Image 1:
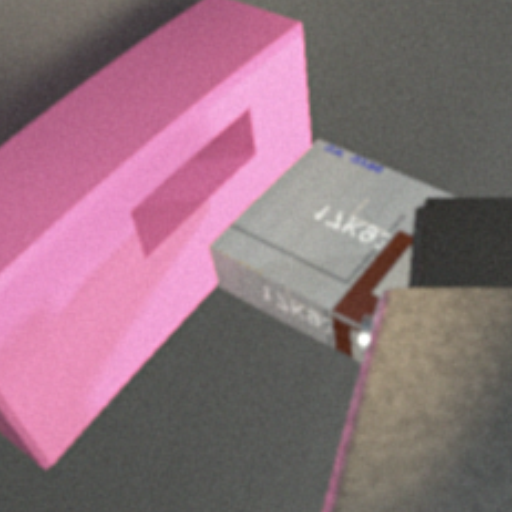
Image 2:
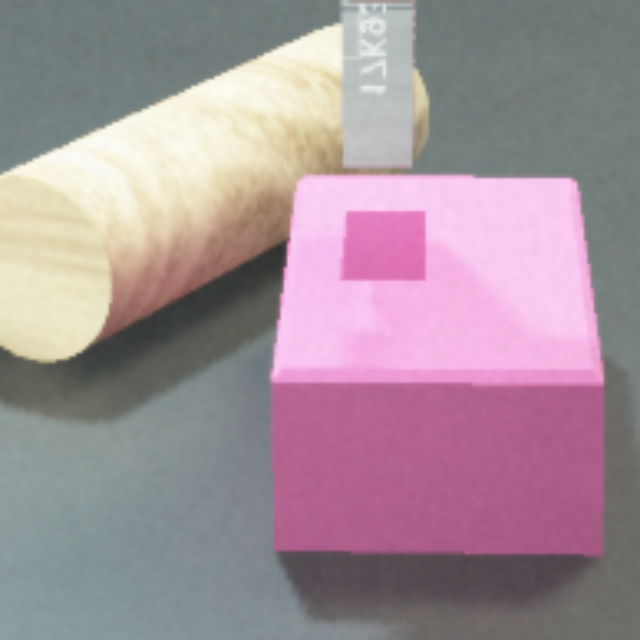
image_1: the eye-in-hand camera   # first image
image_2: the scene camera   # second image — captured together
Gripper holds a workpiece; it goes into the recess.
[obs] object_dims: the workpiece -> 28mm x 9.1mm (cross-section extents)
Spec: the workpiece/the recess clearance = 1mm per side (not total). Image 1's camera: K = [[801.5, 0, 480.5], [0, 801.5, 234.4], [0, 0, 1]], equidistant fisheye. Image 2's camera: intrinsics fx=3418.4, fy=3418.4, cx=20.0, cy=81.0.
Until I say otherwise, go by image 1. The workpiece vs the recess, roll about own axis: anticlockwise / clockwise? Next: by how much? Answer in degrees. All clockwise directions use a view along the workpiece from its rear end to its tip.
0°
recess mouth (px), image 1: [198, 180]
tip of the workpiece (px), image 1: [267, 208]
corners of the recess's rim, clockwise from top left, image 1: [129, 211], [249, 106], [256, 154], [145, 259]
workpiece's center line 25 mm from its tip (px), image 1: [400, 272]
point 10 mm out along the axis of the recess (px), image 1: [243, 202]
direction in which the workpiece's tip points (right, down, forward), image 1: [-0.88, -0.39, 0.26]
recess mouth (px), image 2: [384, 244]
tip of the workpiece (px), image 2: [379, 138]
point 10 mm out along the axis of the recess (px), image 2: [383, 173]
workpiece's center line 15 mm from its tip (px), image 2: [378, 30]
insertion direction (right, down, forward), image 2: [0.03, 0.96, 0.27]
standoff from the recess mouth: 14.8 mm
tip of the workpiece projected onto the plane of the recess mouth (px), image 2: [380, 243]
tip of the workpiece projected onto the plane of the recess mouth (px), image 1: [199, 176]
